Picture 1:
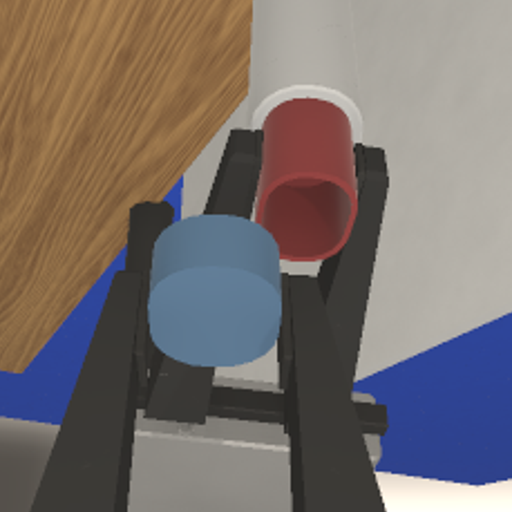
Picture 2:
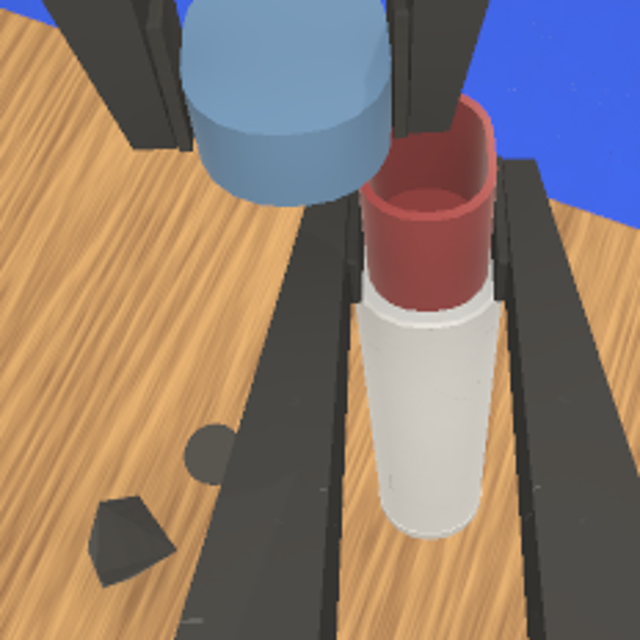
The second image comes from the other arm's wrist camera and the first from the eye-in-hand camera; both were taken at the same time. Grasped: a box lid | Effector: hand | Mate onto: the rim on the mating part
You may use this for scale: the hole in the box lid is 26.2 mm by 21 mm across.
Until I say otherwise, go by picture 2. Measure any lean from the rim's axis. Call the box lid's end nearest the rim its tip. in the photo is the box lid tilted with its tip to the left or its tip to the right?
left
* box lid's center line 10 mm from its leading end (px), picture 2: (288, 61)
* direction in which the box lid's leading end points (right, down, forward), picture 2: [-0.02, 0.60, 0.80]
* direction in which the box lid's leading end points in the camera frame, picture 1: [0.01, -0.78, 0.62]
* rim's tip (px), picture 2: (426, 150)
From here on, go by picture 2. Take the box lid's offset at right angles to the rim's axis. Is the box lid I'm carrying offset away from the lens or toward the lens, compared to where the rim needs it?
It's offset toward the lens.
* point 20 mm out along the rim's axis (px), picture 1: (306, 293)
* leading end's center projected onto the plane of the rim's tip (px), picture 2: (305, 176)
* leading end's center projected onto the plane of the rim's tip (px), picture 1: (219, 225)
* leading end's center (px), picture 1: (216, 268)
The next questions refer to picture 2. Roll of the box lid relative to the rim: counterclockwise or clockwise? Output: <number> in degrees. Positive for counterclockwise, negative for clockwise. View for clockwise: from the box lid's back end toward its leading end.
+5
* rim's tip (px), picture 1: (305, 219)
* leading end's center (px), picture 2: (294, 117)
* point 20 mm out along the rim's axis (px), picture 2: (425, 48)
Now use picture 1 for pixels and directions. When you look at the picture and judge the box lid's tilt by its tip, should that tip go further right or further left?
The tip should go further right.
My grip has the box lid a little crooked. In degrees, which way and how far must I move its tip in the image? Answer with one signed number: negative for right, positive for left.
-2°
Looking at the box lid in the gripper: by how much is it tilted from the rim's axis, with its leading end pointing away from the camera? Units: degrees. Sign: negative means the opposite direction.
0
